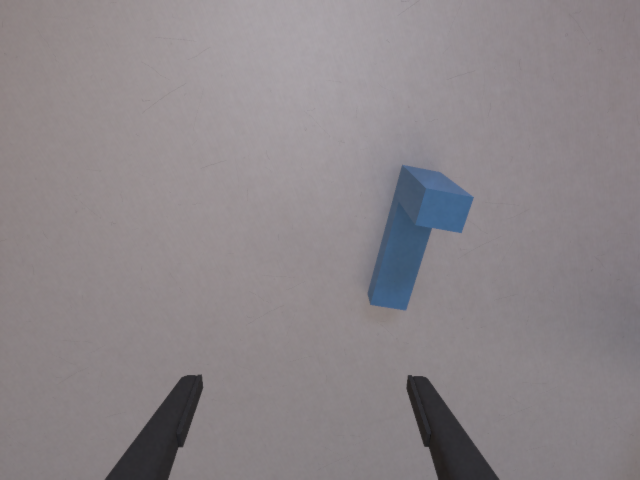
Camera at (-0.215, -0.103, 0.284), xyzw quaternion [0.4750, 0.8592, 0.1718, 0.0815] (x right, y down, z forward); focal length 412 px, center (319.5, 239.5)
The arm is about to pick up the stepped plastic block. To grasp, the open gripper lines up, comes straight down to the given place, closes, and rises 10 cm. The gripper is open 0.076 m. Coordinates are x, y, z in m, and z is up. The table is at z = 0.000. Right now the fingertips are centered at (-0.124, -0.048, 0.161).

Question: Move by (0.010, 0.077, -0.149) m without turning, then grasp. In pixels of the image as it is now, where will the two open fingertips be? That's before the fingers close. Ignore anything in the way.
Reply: (337, 296) and (437, 297)

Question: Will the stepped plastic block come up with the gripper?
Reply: Yes

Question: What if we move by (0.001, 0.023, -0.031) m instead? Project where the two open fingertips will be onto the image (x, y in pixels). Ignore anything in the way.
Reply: (264, 355) and (430, 356)

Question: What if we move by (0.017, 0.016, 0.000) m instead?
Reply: (219, 427) and (412, 427)

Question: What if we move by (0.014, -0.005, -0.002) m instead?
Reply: (175, 395) and (372, 396)

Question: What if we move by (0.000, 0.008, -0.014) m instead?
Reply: (228, 364) and (414, 365)
